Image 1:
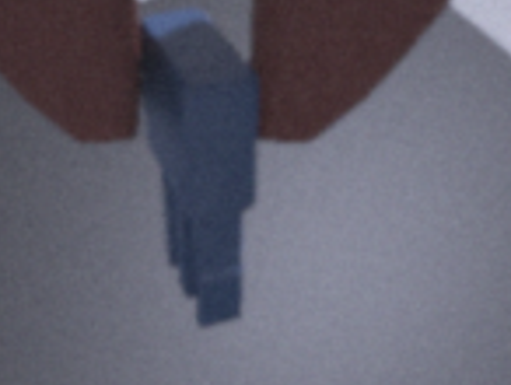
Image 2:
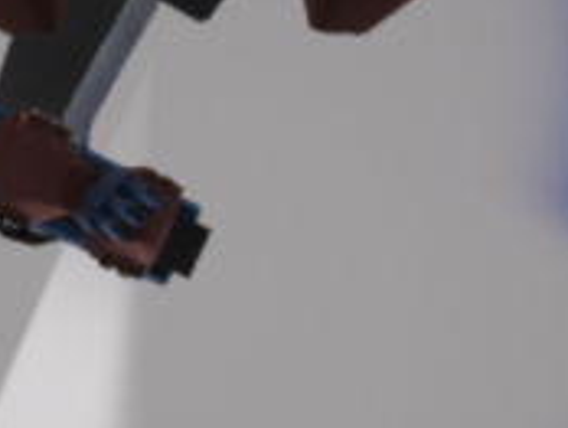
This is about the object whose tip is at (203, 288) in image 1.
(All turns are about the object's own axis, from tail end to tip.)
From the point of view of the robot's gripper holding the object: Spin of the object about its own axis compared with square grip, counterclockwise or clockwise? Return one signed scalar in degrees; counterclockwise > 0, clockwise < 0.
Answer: +19

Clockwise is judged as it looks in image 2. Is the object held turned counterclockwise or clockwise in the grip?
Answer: Clockwise

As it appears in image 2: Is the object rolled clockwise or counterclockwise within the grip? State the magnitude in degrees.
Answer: 19 deg clockwise

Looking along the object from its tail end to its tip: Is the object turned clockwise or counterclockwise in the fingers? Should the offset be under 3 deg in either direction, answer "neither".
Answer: Counterclockwise
